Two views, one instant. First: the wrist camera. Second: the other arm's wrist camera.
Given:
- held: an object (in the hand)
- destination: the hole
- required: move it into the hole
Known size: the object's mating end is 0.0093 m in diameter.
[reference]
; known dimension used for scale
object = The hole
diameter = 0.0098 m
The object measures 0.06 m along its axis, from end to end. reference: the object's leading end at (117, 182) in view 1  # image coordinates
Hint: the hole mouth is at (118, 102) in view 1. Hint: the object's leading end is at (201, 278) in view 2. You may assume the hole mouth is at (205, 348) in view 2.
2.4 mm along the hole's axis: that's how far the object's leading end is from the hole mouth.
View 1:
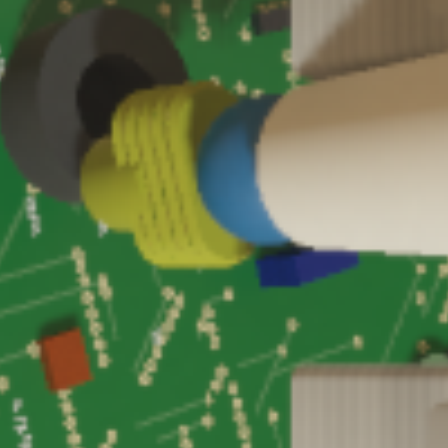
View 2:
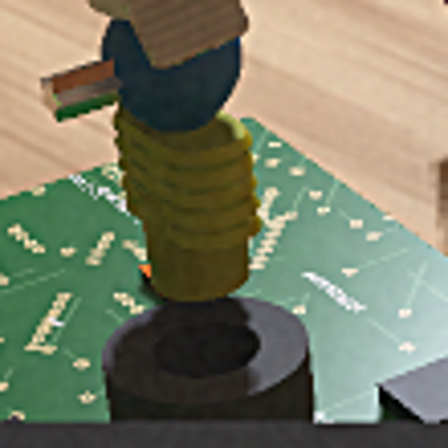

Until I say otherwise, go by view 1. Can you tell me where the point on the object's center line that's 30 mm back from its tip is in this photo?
(332, 164)
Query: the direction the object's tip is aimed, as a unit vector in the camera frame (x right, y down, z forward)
[-0.53, -0.05, 0.85]
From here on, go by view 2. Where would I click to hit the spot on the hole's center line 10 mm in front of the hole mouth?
(193, 252)
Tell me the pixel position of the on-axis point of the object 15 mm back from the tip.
(181, 131)
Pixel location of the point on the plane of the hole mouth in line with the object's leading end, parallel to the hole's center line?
(204, 301)
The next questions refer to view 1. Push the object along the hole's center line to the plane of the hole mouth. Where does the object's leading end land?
(103, 184)
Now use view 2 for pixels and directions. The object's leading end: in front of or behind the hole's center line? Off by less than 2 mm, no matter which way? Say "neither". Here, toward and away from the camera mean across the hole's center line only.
behind
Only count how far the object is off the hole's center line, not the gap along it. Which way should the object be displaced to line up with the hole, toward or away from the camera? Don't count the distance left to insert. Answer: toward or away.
toward
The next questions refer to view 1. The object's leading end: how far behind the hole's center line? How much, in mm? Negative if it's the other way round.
-3.7
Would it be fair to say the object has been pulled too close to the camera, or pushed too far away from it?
pulled
